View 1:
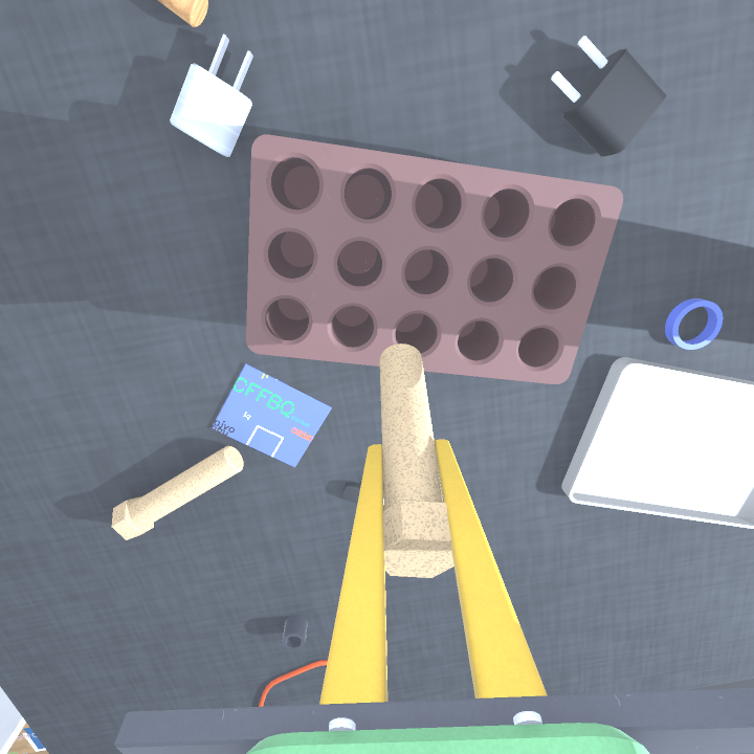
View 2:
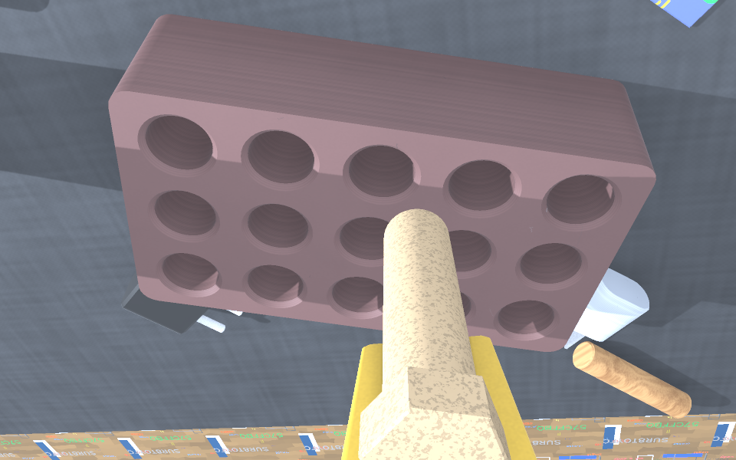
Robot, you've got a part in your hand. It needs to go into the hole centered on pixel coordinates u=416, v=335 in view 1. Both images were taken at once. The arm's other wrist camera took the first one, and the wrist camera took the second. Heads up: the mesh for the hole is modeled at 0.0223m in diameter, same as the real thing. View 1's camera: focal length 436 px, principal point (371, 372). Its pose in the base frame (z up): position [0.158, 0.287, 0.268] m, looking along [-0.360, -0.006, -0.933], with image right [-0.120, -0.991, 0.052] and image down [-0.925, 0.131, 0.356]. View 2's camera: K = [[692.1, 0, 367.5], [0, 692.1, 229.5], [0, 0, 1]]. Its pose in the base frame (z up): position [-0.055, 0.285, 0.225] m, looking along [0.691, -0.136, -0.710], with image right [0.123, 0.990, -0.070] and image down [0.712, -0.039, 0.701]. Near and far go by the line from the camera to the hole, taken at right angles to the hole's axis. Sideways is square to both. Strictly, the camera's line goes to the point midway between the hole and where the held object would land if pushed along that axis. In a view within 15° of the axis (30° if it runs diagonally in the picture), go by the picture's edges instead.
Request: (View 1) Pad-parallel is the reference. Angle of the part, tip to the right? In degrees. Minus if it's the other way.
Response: 0
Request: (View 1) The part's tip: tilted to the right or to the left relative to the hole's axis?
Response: right
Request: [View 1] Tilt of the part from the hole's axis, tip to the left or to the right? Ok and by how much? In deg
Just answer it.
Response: right, 10°
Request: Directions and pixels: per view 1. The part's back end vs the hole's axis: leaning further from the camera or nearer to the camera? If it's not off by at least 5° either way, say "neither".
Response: further
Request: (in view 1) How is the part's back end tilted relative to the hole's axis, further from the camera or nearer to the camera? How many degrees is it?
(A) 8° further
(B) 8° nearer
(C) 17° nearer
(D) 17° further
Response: D
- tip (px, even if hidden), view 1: (400, 358)
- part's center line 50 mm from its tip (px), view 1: (408, 443)
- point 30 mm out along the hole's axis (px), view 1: (426, 353)
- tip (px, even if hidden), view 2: (416, 237)
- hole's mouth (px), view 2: (381, 176)
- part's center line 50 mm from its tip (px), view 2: (424, 328)
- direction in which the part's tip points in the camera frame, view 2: [0.02, -0.42, 0.91]
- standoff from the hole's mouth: 30.2 mm
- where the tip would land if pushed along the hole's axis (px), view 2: (418, 171)
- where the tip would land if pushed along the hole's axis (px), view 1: (394, 339)
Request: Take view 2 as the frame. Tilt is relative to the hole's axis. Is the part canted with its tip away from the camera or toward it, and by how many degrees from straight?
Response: Tip away from the camera, 20°
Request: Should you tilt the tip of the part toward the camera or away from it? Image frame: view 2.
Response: toward
